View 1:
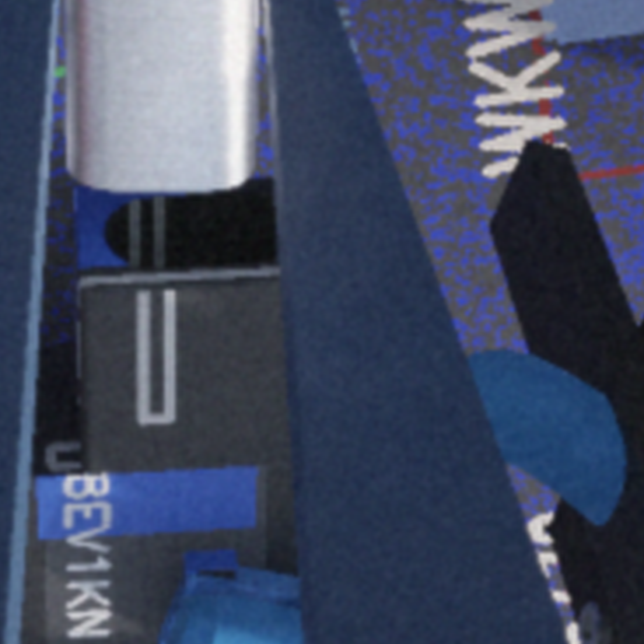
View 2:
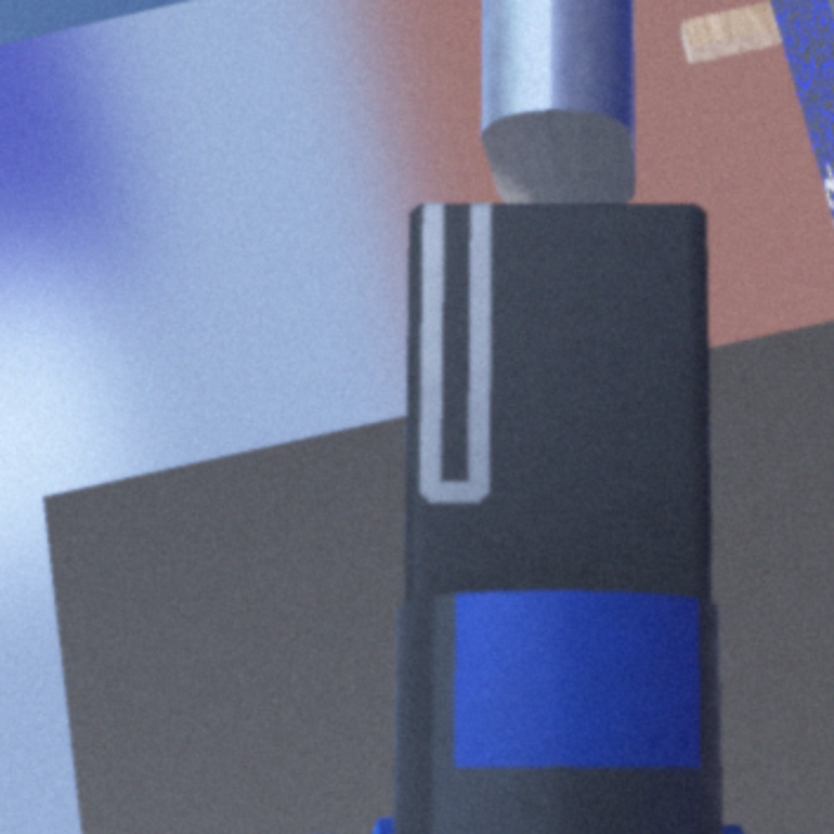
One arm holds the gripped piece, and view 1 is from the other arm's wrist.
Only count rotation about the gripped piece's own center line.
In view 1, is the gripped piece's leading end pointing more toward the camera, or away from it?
Toward
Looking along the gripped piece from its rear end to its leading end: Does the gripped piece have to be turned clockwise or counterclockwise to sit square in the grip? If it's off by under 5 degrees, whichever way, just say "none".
none
